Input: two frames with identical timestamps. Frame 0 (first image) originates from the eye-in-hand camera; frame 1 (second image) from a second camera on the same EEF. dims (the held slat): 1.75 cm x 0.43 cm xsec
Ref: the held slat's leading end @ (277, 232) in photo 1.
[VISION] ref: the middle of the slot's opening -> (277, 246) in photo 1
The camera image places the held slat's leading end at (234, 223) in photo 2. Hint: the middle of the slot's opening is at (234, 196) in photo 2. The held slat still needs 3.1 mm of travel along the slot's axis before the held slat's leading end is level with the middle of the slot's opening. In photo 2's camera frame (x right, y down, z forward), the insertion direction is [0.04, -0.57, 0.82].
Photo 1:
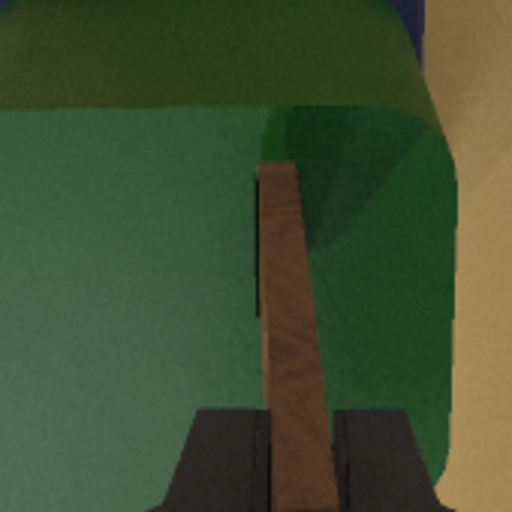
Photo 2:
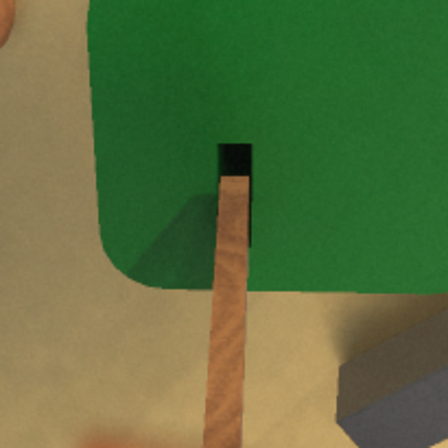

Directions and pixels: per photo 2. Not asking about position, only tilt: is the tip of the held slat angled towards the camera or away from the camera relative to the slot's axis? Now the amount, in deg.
4° towards
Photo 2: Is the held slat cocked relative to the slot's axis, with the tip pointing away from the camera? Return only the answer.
no
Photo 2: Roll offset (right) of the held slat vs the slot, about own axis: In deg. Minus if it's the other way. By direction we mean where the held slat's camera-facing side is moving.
0
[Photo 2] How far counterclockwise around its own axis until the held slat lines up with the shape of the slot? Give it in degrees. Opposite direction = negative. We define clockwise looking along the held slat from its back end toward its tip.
0
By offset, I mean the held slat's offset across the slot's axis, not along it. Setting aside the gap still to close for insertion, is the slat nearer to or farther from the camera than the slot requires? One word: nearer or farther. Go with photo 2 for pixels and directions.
farther
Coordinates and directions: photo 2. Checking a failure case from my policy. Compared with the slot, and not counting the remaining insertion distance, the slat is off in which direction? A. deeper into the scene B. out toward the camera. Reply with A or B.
A
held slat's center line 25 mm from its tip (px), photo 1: (283, 305)
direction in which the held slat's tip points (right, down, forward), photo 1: [-0.04, -0.31, 0.95]
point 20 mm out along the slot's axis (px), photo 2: (231, 264)
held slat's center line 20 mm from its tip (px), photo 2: (230, 300)
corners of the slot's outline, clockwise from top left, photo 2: (217, 143), (252, 143), (251, 247), (217, 247)
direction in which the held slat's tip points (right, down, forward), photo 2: [0.04, -0.62, 0.78]
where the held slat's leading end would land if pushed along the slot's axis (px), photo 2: (235, 213)
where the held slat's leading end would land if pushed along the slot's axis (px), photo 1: (276, 223)
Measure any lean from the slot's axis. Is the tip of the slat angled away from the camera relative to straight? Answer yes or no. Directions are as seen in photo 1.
yes
